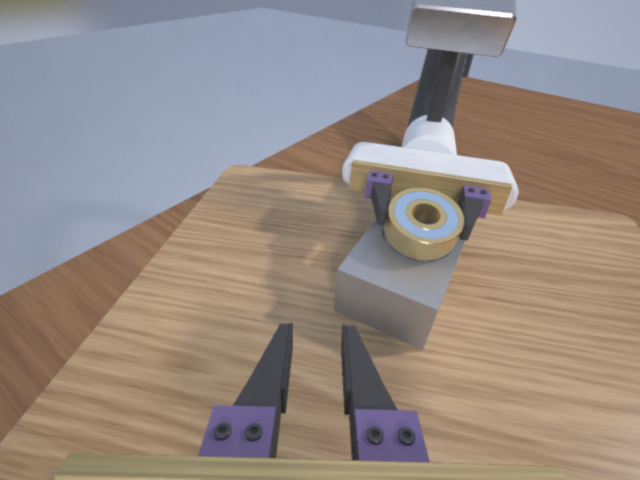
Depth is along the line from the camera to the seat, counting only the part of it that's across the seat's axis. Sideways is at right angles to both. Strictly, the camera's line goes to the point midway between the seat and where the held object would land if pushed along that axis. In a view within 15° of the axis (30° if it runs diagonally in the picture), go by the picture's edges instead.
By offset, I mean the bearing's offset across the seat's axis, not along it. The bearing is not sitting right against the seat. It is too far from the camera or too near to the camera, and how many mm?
Too near to the camera, by 3 mm.
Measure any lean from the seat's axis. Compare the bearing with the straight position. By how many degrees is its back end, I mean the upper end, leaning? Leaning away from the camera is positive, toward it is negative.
-12°
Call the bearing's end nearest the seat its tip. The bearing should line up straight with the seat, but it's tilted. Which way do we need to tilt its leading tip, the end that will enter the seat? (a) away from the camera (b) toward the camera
b
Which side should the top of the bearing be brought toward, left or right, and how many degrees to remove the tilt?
Left, 4°
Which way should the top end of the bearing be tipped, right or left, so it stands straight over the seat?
It should be tipped left.
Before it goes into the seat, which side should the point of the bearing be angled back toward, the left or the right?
It should be angled back toward the right.
